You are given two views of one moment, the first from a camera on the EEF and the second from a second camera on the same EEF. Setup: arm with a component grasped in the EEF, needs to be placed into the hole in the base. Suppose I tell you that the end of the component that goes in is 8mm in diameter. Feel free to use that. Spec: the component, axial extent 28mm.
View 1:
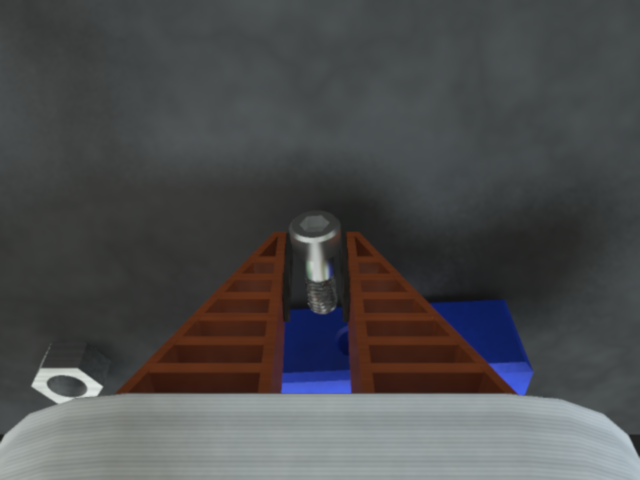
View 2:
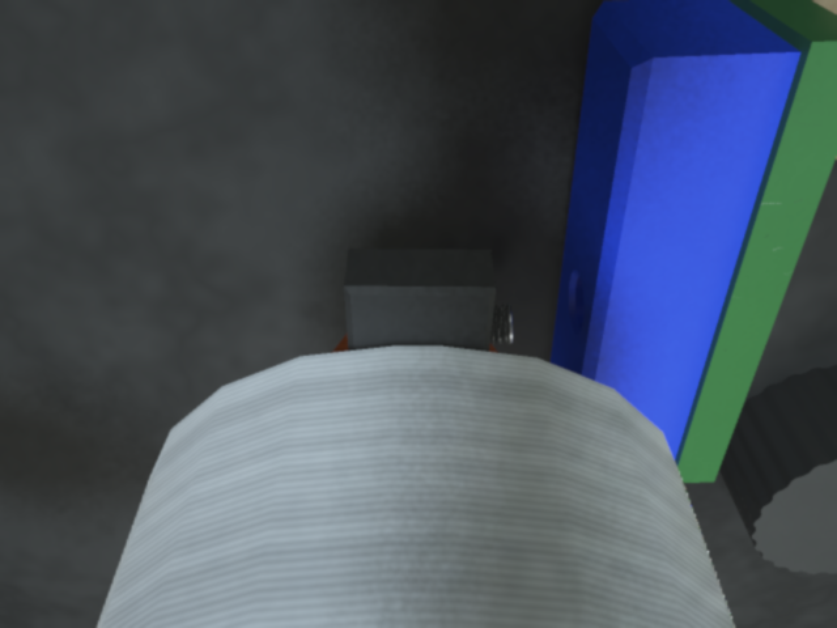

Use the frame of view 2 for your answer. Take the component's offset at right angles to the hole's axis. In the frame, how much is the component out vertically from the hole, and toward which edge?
3.5 mm, toward the bottom edge
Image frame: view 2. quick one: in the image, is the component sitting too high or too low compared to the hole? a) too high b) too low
b
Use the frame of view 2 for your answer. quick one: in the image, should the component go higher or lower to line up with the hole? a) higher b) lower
a
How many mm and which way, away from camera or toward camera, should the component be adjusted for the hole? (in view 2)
9.1 mm toward the camera.
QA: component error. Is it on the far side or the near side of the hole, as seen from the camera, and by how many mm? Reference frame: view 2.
Far side, 9.1 mm
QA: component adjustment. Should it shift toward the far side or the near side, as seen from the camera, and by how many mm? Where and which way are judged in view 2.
Near side, 9.1 mm
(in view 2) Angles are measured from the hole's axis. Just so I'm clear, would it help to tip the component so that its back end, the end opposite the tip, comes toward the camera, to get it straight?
Yes
